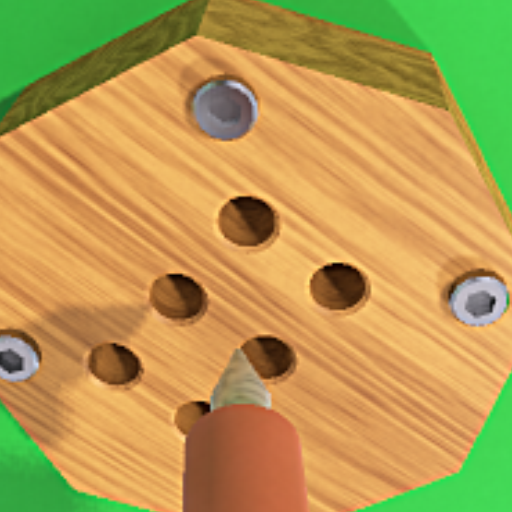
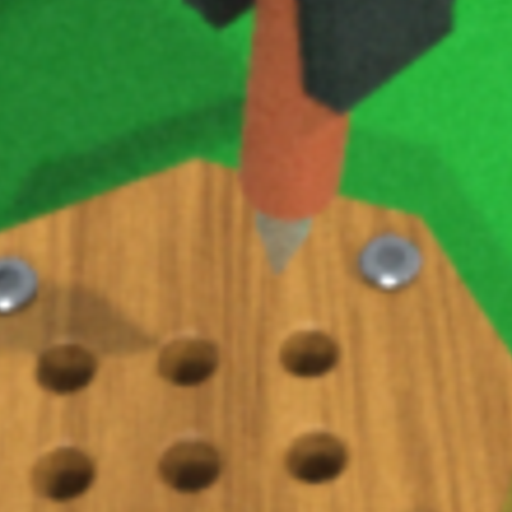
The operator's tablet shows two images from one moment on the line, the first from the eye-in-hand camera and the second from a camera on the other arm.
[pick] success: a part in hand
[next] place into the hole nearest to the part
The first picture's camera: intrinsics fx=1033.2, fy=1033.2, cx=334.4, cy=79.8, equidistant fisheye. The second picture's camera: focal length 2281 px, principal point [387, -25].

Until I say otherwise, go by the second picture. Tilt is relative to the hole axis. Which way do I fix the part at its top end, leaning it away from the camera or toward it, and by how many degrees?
Away from the camera, 2.2°

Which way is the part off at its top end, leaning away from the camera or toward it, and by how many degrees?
Toward the camera, 2.2°

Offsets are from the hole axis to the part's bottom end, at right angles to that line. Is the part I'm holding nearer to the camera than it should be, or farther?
It's nearer than it should be.

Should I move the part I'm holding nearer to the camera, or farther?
I should move it farther.

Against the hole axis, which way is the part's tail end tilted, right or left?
Right

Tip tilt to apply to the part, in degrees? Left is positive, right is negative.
-5.6°
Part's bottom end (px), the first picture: [238, 352]
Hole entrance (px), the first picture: [246, 224]
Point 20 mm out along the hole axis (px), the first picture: [232, 327]
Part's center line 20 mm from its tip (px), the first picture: [244, 485]
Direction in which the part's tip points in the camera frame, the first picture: [-0.10, -0.31, 0.95]
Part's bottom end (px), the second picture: [277, 271]
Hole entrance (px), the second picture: [308, 350]
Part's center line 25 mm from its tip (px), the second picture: [296, 116]
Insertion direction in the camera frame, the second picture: [-0.01, 0.70, 0.71]
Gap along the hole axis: 18.1 mm
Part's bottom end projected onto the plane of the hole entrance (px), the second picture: [281, 374]
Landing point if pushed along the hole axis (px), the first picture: [249, 257]

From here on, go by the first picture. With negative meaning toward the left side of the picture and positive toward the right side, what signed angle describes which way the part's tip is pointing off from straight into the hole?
-4.9°

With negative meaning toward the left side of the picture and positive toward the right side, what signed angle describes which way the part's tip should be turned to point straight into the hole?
+4.9°
